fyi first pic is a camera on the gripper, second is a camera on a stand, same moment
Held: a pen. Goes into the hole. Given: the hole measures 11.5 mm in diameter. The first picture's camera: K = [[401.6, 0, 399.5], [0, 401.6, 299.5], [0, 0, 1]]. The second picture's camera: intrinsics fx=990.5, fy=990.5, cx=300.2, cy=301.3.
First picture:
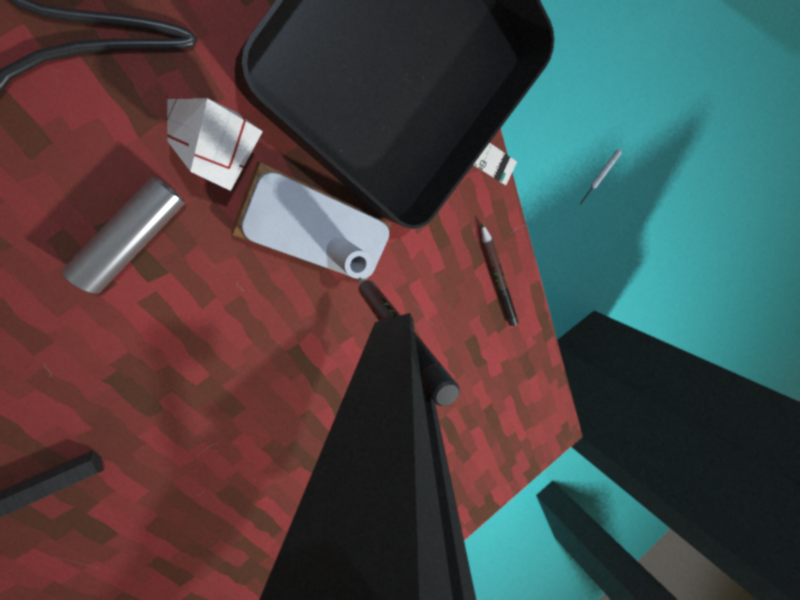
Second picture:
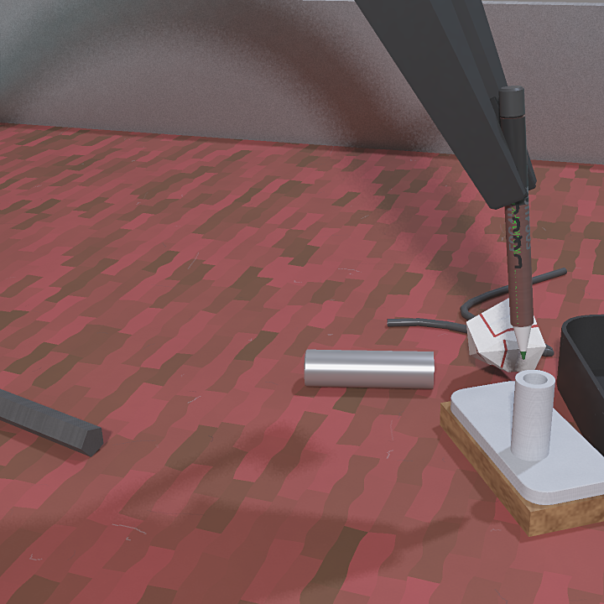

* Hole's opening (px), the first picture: [358, 264]
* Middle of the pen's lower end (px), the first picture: [359, 278]
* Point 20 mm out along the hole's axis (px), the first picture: [370, 273]
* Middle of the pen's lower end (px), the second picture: [523, 359]
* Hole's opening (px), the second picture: [535, 378]
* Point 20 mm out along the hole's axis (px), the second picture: [538, 341]
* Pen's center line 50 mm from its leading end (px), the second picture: [519, 257]
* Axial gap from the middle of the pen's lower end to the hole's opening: 11.0 mm
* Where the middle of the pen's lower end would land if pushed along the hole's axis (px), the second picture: [522, 380]
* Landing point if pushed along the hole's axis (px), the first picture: [353, 272]

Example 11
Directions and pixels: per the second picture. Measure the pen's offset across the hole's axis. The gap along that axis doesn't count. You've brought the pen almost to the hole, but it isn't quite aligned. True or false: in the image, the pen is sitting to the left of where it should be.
True

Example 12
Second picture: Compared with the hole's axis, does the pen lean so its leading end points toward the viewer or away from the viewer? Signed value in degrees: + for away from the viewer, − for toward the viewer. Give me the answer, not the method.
-3.4

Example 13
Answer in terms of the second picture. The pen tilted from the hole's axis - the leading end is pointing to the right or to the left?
Right

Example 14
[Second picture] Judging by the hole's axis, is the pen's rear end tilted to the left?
Yes
